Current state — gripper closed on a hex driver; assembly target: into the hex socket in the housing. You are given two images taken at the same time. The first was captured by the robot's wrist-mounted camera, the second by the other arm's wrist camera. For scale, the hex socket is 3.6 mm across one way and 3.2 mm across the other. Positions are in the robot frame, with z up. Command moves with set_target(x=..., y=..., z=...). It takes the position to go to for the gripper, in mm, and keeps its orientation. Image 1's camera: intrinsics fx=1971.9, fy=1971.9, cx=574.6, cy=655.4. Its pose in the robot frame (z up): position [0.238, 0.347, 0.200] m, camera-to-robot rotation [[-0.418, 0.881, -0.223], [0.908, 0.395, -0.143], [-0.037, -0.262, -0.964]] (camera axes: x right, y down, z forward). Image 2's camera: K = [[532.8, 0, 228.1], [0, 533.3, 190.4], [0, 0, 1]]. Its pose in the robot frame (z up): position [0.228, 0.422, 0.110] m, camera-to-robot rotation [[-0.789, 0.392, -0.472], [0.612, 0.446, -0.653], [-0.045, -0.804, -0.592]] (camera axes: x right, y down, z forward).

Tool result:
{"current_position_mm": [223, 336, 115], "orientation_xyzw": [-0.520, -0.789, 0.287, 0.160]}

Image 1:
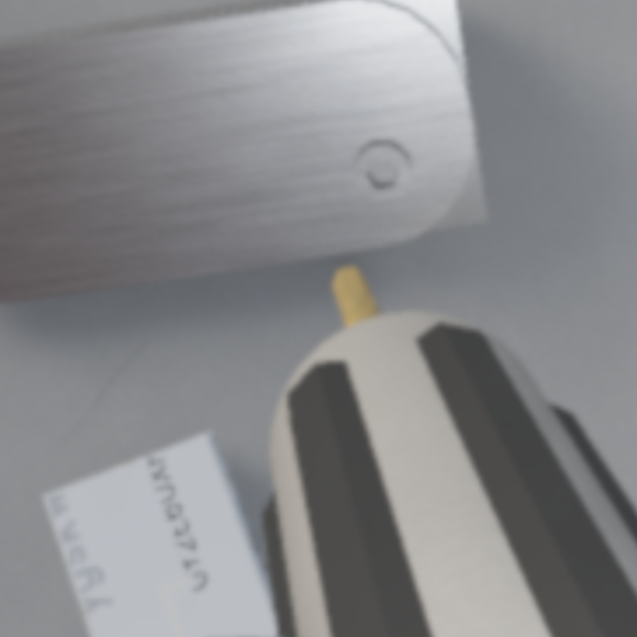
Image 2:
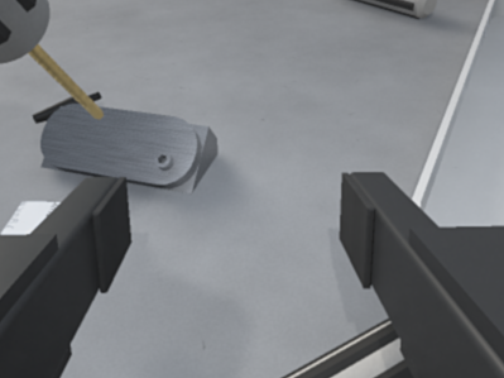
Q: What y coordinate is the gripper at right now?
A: 336 mm

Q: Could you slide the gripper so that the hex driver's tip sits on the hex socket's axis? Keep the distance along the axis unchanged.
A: set_target(x=221, y=337, z=116)
